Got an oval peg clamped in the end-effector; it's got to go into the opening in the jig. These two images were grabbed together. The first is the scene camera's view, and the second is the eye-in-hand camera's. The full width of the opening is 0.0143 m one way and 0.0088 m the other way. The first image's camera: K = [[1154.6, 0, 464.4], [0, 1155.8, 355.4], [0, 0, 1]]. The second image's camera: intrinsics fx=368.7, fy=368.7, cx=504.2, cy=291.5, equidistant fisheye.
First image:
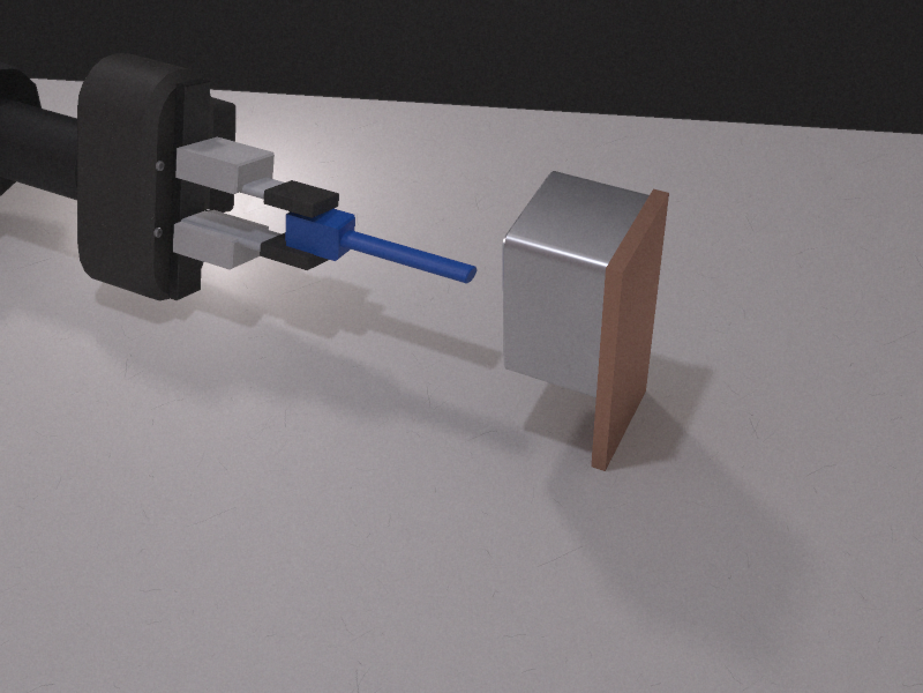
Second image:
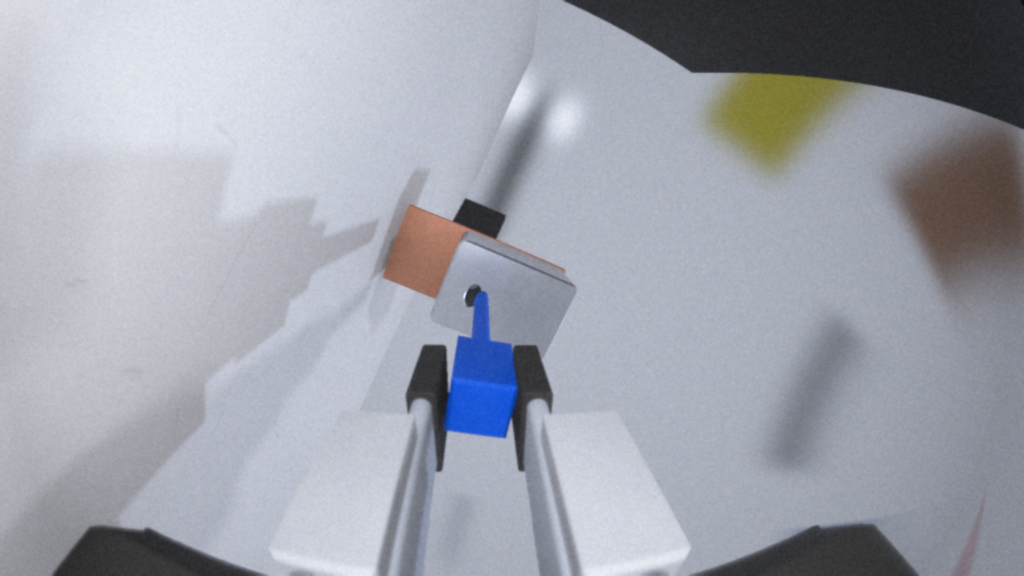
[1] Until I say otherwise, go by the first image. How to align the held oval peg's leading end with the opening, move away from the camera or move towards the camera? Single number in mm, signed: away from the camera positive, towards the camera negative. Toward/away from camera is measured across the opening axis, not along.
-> -3.5
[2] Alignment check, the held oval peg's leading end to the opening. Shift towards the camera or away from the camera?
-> towards
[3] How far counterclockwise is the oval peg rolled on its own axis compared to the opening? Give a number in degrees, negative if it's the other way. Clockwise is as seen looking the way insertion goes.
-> 13
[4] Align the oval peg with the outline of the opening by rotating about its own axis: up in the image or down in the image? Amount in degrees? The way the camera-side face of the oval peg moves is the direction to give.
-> 13° down
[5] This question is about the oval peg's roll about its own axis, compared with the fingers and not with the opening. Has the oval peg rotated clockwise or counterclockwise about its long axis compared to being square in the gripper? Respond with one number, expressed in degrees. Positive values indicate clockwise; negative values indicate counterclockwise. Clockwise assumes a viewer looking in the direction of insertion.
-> 10
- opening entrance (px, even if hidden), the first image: (524, 306)
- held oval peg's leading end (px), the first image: (471, 275)
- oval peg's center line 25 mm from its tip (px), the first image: (423, 260)
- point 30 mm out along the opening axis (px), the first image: (464, 288)
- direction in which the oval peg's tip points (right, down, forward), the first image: [0.90, 0.29, -0.33]
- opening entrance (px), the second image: (472, 296)
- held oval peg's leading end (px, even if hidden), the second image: (481, 302)
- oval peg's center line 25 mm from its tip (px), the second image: (480, 319)
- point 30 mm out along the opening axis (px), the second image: (471, 313)
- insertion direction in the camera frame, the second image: [-0.06, -0.28, 0.96]
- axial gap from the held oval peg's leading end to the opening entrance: 29.7 mm
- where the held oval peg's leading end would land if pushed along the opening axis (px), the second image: (481, 286)
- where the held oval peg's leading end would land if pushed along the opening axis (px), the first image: (531, 292)
